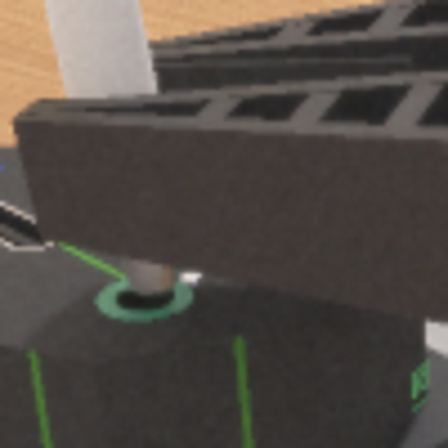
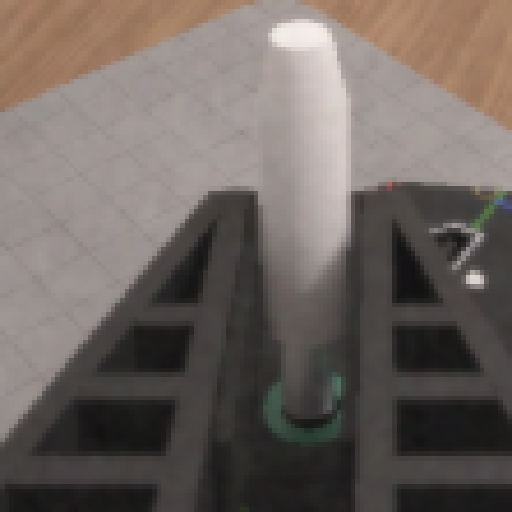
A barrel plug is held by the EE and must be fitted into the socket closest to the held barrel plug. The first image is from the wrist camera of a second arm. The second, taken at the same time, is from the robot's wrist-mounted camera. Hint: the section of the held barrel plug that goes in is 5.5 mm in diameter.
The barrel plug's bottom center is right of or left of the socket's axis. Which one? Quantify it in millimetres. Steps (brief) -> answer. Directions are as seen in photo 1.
Bottom at [155, 288], socket at [145, 298]
Gap along the axis ≈ 1.3 mm
Pushed straight in, it lands at [157, 300]
Its miss has a component of 11.8 px right
Scale that way ≈ 9.72 px/mm
Offset = 11.8 / 9.72 = 1.2 mm
So: 1.2 mm right
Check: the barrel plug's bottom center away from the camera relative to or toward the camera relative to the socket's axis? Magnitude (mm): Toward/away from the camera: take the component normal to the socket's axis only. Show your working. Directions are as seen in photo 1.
Photo 1: bottom at [155, 288], socket at [145, 298]
Photo 2: bottom at [308, 407], socket at [310, 406]
Let g be the gap along the axis, d the offset away from photo 1's camera, and s the offset to the right in photo 1
s ≈ 1.2 mm
In photo 1 it looks 0.9 mm out along the axis: 0.89 g + 0.45 d = 0.9
In photo 2 it looks -0.2 mm across the axis (right is positive): 0.94 d + 0.33 s = -0.2
Solving: g = 1.3 mm, d = -0.6 mm
So: 0.6 mm toward
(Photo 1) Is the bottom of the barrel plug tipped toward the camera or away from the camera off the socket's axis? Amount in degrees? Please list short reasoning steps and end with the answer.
If it were straight, the barrel plug would be seen about 64° from end-on
It's seen about 67° from end-on
Its top leans 67 - 64 = 3° away from the camera, so its bottom points toward the camera
So: 3° toward
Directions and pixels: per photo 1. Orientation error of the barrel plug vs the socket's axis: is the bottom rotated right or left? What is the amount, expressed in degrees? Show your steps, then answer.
Bottom at [155, 288]
30 mm back along its center line: [92, 5]
If it were straight, that would be at [122, 7]
The difference has a component of 29.9 px left
At about 10.61 px/mm, that's 29.9 / 10.61 = 2.8 mm
Its top leans asin(2.8 / 30) = 5° that way, so its bottom points right
So: 5° right
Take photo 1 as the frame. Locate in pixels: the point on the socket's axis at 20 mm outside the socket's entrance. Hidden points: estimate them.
[123, 117]
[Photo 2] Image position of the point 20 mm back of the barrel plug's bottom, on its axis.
[305, 242]
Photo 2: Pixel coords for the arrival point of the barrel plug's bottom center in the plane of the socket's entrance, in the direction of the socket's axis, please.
[309, 416]
